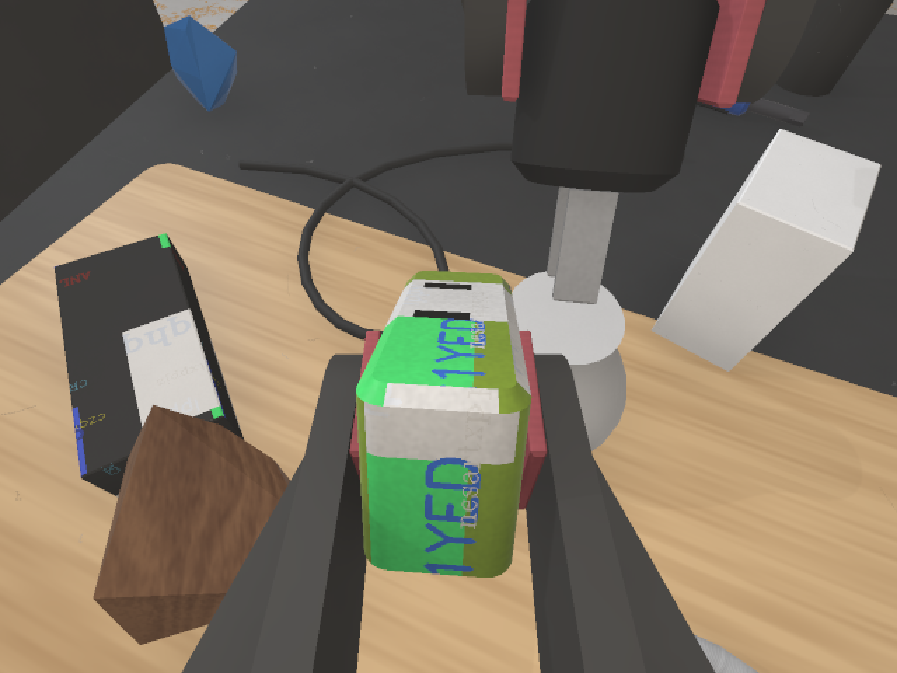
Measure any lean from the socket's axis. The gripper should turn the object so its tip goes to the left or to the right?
So the tip goes to the right.
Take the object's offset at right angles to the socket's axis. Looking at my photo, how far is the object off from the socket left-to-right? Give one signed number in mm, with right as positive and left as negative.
+18.6 mm
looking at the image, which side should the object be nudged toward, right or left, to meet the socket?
left
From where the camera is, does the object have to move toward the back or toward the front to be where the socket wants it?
front
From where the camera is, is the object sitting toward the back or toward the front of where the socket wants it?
back
